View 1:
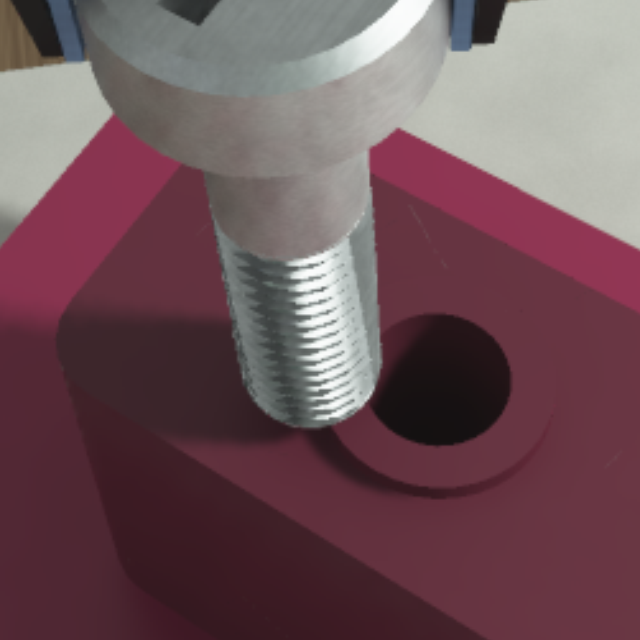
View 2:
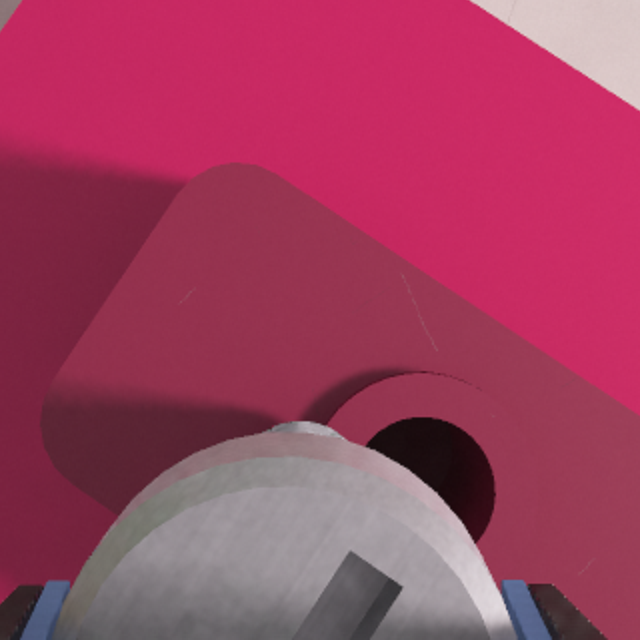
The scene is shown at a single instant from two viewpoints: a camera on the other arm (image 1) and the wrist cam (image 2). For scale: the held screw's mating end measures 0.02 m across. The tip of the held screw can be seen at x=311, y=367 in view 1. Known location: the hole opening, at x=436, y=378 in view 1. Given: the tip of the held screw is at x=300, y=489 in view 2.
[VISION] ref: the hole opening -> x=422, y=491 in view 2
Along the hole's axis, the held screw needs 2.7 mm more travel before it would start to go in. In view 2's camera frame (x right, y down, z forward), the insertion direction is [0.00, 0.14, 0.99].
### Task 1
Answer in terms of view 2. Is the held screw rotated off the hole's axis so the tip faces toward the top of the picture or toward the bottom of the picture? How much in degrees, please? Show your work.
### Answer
Tip at x=300, y=489
50 mm back along its center line: x=294, y=568
If it were straight, that would be at x=304, y=550
The difference has a component of 18.2 px toward the bottom of the picture
At about 9.5 px/mm, that's 18.2 / 9.5 = 1.9 mm
Its back end leans asin(1.9 / 50) = 2° that way, so its tip points toward the top of the picture
=> 2° up
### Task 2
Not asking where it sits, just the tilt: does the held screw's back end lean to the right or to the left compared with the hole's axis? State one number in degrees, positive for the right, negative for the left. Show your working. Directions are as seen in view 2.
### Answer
Tip at x=300, y=489
50 mm back along its center line: x=294, y=568
If it were straight, that would be at x=304, y=550
The difference has a component of 10.1 px to the left
At about 9.15 px/mm, that's 10.1 / 9.15 = 1.1 mm
Its back end leans asin(1.1 / 50) = 1° that way, so its tip points to the right
=> -1
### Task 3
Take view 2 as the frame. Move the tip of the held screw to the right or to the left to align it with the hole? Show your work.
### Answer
Tip at x=300, y=489, hole at x=422, y=491
Gap along the axis ≈ 2.7 mm
Pushed straight in, it lands at x=300, y=487
Its miss has a component of 122.5 px to the left
Scale that way ≈ 6.97 px/mm
Offset = 122.5 / 6.97 = 17.6 mm
=> right
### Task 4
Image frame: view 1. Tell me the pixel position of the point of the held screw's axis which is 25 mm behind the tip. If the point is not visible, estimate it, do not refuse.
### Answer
x=300, y=283
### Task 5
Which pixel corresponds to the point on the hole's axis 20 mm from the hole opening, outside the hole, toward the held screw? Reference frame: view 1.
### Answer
x=439, y=308
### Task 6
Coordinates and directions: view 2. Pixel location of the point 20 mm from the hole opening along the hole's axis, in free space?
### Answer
x=436, y=511
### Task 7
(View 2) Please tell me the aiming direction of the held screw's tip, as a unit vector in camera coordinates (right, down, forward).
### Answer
[0.02, 0.10, 0.99]
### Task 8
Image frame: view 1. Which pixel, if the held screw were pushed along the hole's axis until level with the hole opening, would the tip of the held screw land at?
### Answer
x=312, y=376
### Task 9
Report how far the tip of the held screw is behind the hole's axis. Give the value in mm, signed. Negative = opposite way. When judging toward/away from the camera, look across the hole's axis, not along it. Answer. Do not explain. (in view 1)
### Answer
0.4
